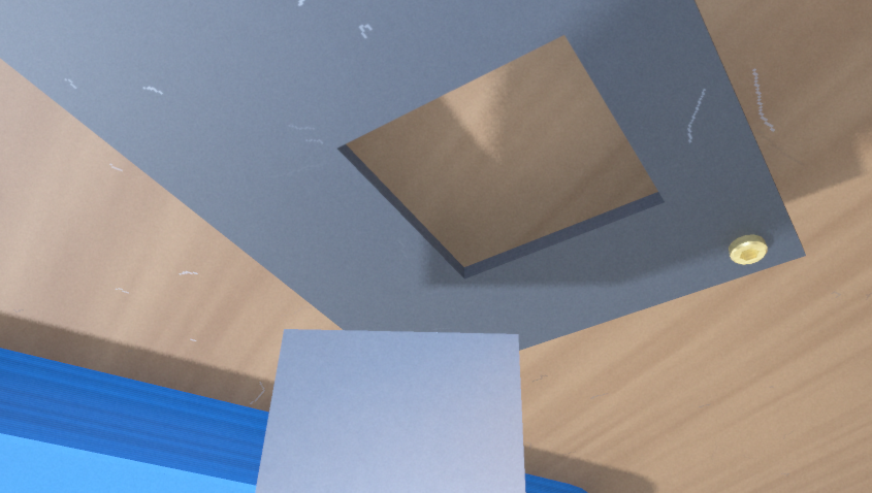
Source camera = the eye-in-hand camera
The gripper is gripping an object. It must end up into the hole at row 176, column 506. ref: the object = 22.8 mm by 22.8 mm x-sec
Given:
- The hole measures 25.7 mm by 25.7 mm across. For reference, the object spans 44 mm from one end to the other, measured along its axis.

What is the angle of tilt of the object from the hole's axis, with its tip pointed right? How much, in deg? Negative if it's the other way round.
1.6
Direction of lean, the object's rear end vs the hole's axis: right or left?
left
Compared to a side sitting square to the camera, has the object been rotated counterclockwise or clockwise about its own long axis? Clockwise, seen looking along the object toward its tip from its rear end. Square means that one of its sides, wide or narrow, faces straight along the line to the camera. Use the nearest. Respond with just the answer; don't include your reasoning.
counterclockwise
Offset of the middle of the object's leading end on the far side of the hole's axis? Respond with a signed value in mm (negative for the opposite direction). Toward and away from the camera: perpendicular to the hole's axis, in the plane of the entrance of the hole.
15.7
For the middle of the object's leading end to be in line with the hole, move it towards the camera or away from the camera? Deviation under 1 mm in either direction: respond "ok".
towards
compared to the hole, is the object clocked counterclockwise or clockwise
clockwise
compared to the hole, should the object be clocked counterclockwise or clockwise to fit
counterclockwise
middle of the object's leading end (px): (404, 389)
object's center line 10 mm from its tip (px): (399, 478)
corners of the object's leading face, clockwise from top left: (283, 328), (518, 334), (503, 439), (312, 434)
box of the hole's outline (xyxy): [336, 34, 664, 279]
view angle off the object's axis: 60.9 degrees
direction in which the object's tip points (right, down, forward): [0.03, -0.77, 0.63]
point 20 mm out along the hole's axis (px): (519, 332)
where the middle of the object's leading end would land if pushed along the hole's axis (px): (408, 270)
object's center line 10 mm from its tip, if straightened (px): (401, 477)
